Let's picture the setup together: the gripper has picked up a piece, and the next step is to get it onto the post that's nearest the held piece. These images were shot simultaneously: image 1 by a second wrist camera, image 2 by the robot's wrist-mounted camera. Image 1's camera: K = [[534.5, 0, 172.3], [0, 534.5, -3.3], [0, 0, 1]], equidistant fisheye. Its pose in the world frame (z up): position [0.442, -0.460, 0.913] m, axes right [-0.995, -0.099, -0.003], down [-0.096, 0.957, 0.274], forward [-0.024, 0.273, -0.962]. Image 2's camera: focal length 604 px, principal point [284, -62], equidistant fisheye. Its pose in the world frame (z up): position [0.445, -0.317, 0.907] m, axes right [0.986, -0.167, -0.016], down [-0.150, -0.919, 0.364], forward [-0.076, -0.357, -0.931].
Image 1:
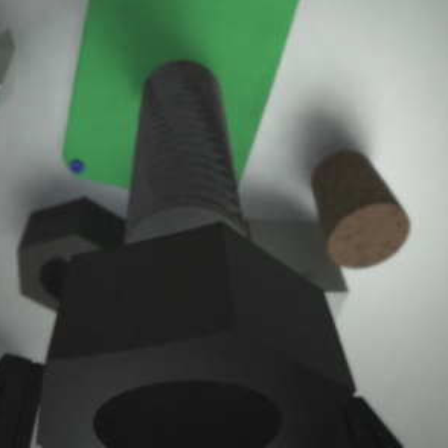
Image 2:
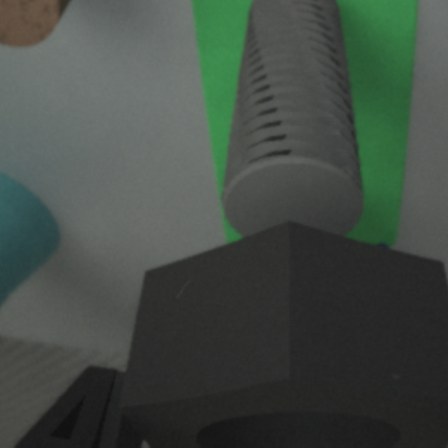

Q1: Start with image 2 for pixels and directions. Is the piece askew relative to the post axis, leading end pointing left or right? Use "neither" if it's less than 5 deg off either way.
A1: neither

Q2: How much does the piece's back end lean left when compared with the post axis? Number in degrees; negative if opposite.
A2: -1

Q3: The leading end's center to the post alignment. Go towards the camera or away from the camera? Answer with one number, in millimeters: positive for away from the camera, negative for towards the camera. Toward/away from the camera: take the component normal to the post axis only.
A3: -1.1

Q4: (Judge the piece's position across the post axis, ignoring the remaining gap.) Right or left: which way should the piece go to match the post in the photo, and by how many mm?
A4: Left, 0.7 mm

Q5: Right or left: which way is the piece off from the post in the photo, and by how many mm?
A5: Right, 0.7 mm

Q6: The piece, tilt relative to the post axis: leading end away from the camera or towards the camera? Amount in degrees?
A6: Towards, 3 deg

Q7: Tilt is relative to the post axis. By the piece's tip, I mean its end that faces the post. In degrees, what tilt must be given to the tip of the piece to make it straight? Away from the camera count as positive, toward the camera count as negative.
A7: +3°
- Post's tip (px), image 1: [185, 250]
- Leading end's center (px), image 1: [185, 324]
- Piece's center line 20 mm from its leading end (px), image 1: [187, 428]
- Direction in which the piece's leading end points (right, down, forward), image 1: [0.00, -0.22, 0.98]
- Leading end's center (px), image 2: [296, 312]
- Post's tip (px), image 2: [292, 210]
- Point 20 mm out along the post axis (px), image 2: [291, 311]
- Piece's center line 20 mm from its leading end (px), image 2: [298, 441]
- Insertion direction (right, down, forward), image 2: [0.02, -0.36, 0.93]
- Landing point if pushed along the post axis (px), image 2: [297, 215]
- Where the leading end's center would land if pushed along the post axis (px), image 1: [183, 245]

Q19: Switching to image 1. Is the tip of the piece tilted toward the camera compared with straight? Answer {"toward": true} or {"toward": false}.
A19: {"toward": false}

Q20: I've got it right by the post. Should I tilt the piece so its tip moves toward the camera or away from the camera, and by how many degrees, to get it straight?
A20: Tip toward the camera, 3°
